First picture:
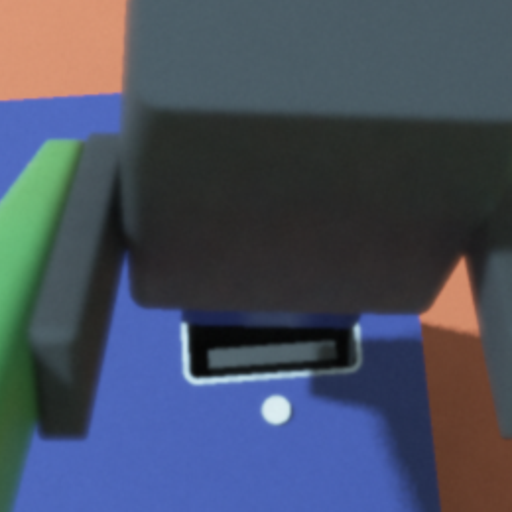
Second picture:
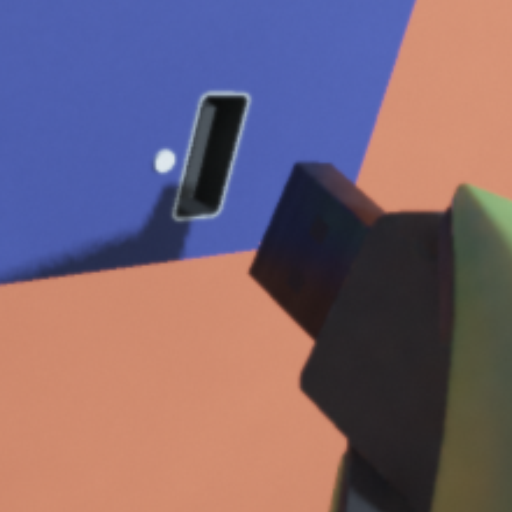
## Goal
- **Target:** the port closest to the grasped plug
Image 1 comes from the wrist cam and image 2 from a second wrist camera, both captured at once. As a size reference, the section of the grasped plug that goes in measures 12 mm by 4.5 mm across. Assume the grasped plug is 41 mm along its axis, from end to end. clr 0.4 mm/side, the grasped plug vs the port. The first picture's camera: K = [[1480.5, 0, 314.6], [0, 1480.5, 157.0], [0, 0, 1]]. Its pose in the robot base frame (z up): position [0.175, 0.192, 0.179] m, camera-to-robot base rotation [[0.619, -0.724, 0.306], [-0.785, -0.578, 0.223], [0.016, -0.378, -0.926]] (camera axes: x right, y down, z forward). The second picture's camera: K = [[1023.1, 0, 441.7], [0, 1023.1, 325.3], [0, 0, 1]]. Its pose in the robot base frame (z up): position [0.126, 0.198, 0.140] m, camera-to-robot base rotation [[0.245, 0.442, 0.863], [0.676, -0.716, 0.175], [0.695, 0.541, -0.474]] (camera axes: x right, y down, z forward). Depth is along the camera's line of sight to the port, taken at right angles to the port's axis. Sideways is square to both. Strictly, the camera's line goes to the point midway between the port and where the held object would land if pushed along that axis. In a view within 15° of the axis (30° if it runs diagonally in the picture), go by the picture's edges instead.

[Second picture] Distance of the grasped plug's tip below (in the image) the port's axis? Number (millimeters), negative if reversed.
0
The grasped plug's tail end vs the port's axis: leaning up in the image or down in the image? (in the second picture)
Down
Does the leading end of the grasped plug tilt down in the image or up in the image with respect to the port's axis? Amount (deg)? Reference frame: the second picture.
4.3 degrees up
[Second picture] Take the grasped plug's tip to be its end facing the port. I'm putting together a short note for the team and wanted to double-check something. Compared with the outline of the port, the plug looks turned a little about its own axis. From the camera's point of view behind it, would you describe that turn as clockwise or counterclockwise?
Clockwise
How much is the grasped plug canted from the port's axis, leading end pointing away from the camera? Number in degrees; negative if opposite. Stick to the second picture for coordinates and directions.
-1.7
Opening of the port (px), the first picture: [271, 340]
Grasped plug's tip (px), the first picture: [269, 294]
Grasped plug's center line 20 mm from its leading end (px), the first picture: [293, 194]
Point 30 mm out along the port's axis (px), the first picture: [265, 201]
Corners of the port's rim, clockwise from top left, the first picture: [185, 312], [352, 300], [358, 367], [188, 380]
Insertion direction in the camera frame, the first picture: [-0.02, 0.38, 0.93]
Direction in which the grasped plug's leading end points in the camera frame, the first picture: [-0.10, 0.37, 0.92]
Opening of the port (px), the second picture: [210, 157]
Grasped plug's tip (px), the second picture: [287, 217]
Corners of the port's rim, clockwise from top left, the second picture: [203, 95], [248, 95], [217, 213], [173, 218]
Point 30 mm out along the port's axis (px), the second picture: [427, 328]
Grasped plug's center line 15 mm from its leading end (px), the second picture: [393, 318]
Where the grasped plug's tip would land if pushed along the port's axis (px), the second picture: [210, 157]
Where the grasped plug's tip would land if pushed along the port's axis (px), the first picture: [271, 340]
